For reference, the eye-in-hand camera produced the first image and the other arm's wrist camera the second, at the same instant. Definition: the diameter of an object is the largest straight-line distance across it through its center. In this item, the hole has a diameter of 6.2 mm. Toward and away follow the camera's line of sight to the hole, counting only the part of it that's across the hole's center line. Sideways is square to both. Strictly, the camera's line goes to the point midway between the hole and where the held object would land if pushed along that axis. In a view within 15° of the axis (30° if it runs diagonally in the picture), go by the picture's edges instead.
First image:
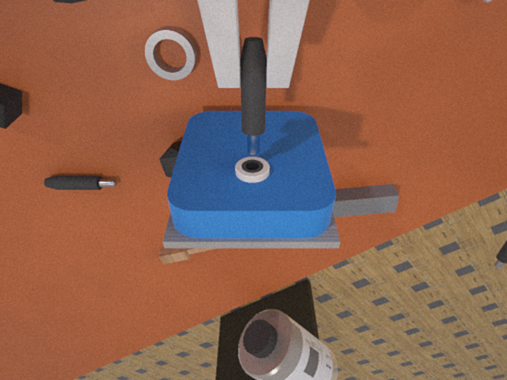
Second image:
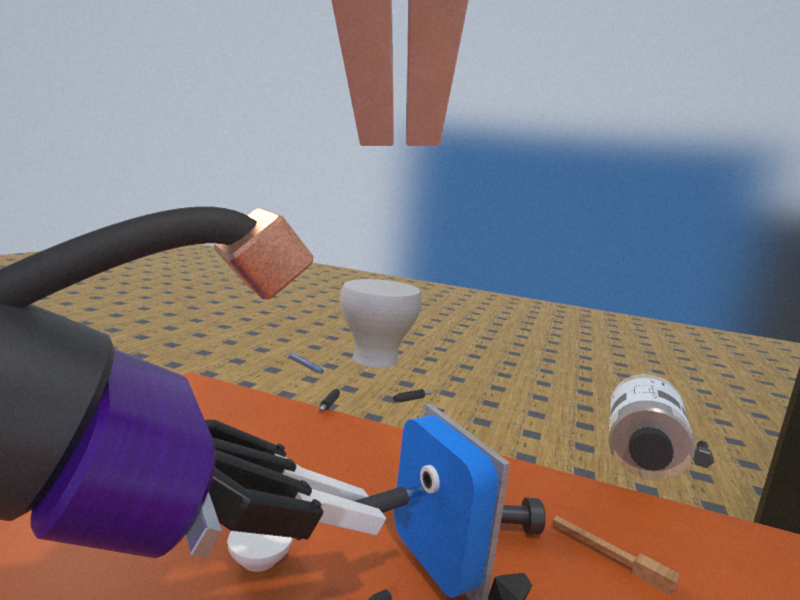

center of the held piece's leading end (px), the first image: [253, 152]
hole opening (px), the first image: [252, 166]
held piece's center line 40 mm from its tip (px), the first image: [253, 59]
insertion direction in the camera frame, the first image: [0.00, 0.75, 0.66]
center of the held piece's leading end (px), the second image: [421, 490]
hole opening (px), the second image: [427, 479]
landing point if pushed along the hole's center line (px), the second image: [425, 488]
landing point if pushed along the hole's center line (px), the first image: [253, 158]
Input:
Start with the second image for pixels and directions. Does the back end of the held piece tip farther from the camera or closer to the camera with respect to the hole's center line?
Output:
farther
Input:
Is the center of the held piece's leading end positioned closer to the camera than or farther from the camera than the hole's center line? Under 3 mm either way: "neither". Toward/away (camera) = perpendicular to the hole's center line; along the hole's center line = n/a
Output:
farther
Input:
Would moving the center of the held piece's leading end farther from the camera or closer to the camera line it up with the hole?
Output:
closer
